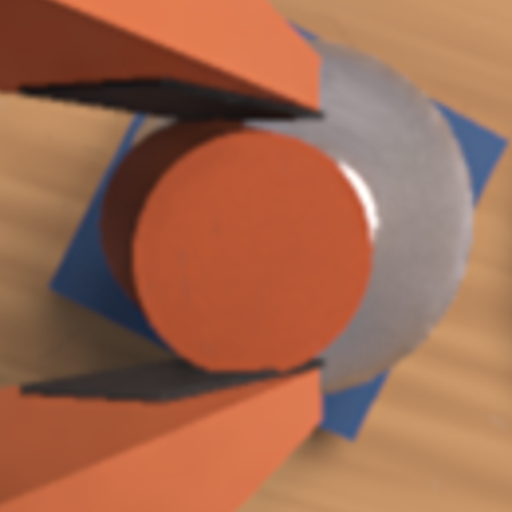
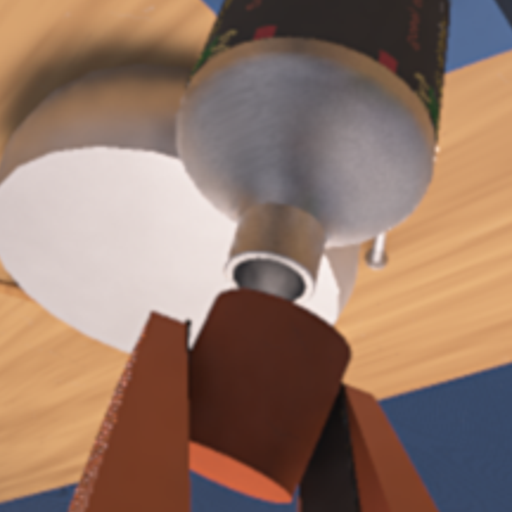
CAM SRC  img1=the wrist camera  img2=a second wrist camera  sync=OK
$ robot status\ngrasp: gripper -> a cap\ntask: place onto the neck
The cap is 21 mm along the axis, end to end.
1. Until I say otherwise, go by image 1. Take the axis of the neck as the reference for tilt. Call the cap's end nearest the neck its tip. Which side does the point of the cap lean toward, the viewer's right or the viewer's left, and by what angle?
The viewer's left, 13°
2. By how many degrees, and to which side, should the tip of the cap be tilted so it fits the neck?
13° to the right
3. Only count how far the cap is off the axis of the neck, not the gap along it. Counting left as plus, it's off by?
11.3 mm
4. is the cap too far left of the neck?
yes
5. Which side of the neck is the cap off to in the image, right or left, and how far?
Left, 11.3 mm
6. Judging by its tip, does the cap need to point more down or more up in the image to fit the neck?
down
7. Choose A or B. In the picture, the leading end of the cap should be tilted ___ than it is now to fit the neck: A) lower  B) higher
A
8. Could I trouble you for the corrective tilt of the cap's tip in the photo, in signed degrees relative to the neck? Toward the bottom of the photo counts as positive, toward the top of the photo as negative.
+7°
